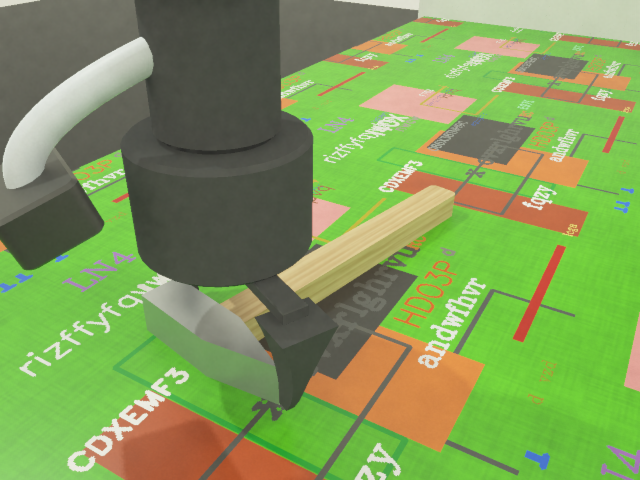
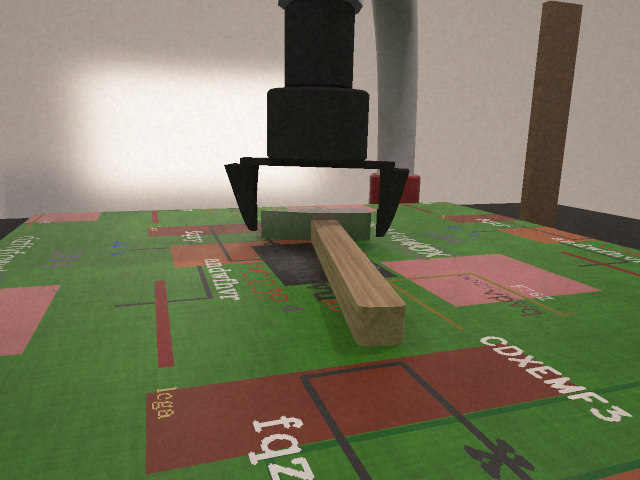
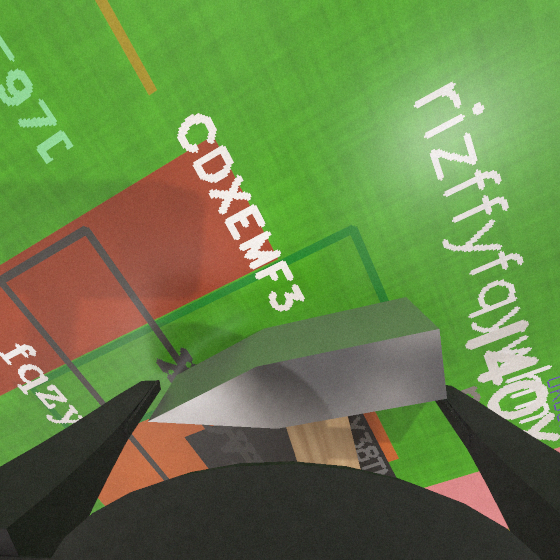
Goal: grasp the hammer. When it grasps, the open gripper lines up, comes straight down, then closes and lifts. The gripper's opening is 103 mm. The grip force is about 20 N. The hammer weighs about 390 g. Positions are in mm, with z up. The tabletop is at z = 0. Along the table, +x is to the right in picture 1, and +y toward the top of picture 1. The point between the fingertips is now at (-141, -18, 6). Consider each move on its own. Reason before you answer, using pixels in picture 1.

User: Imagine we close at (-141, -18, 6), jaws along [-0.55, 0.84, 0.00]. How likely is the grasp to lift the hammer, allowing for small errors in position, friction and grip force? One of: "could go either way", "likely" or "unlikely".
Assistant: Open fingertips: (195, 292) and (283, 401)
Their height above the table: 6 mm
Way in: clear.
The fingers overlap it by 18 mm from their tips.
Width at the pads: 65 mm
Once gripped, the pads press on it about 5° from head-on.
Weight: about 390 g
Center of mass: (227, 320), 27 mm horizontally from the middle of where it's gripped
The pads can hold that.
Answer: likely

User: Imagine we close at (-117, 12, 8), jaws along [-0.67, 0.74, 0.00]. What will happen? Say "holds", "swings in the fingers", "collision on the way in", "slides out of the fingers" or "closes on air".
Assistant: Open fingertips: (230, 266) and (345, 349)
Their height above the table: 8 mm
Way in: clear.
The fingers overlap it by 11 mm from their tips.
Width at the pads: 21 mm
Once gripped, the pads press on it head-on.
Weight: about 390 g
Center of mass: (227, 320), 35 mm horizontally from the middle of where it's gripped
The pads can hold that.
Answer: holds
